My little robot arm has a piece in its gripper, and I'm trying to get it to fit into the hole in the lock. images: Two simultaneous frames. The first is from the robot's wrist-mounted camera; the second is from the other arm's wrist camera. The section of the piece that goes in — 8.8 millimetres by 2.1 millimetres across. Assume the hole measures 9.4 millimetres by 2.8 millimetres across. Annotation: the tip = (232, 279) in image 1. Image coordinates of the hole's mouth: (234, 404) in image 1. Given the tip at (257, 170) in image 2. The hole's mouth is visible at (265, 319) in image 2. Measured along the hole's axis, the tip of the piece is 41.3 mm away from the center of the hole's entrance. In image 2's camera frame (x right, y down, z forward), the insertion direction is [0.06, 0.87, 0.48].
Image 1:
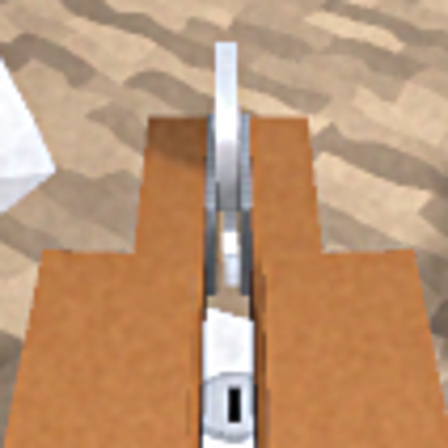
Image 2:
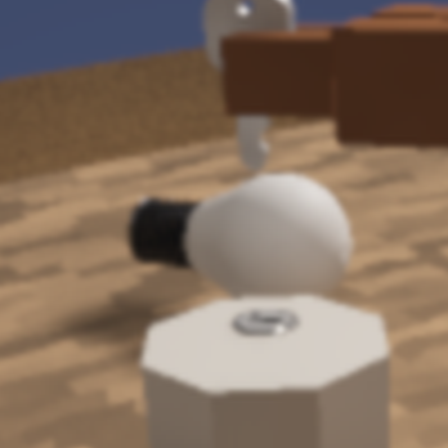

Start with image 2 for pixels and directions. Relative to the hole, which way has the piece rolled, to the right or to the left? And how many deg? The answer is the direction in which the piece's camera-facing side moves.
Hard to tell from this view: somewhere between 19° left and 9° right. I'd look again from closer, or from another side.

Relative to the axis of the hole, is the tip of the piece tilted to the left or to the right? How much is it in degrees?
0°
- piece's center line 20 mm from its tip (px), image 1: (229, 201)
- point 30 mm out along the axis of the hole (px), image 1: (232, 318)
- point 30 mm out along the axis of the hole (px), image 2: (259, 212)
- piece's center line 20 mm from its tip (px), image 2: (253, 94)
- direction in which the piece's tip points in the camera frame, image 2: [0.06, 0.87, 0.48]
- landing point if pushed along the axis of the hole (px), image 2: (265, 319)
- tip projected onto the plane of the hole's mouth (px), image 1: (236, 404)

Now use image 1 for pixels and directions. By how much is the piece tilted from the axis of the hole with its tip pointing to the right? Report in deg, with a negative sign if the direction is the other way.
0
